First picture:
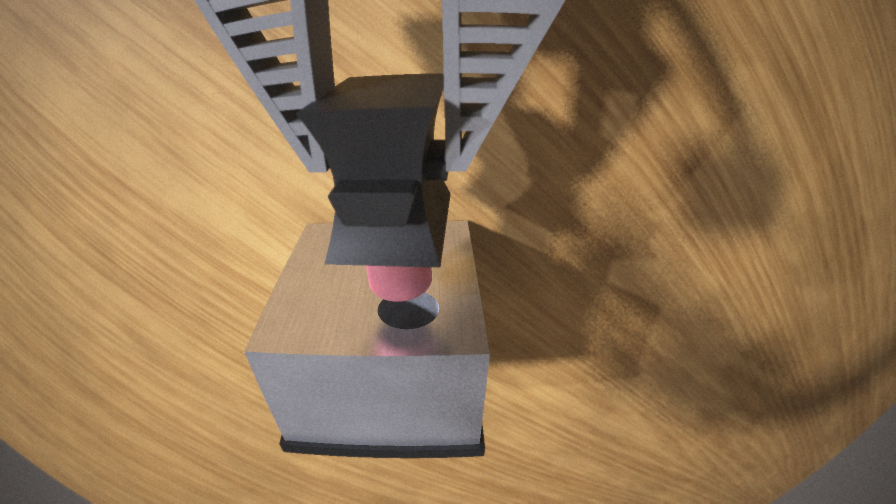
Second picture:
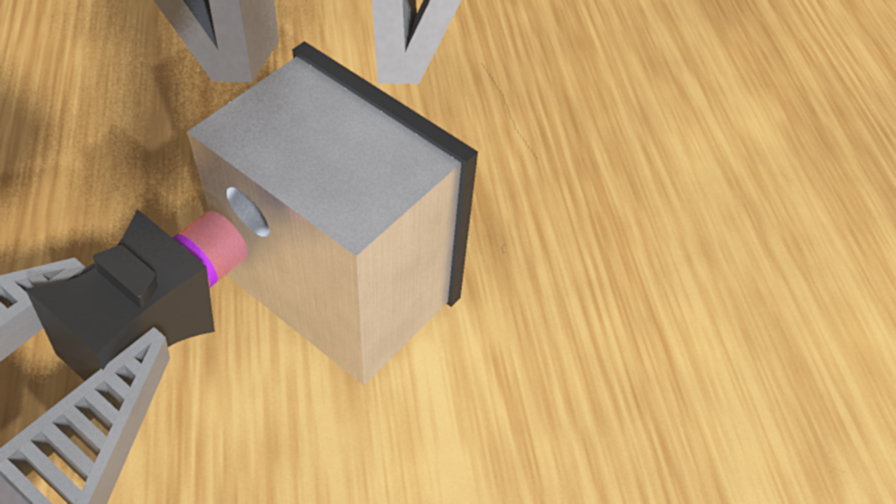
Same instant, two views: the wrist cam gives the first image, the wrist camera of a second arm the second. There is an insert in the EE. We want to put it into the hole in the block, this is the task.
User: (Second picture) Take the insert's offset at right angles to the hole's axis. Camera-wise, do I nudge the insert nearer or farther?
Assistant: farther
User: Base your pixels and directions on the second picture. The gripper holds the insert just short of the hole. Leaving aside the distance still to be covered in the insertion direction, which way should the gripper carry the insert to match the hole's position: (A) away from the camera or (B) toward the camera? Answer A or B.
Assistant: A
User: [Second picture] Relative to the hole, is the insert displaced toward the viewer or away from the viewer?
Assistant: Toward the viewer
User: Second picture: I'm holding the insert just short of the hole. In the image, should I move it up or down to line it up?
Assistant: up
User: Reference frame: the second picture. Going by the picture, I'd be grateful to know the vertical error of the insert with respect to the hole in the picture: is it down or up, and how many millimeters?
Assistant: Down, 1.4 mm
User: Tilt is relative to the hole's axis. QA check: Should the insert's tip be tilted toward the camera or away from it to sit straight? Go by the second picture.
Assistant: The tip should be tilted 3° toward the camera.
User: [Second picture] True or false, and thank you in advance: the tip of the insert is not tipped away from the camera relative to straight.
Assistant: False
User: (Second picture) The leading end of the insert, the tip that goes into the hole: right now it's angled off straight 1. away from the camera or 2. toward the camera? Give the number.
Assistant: 1
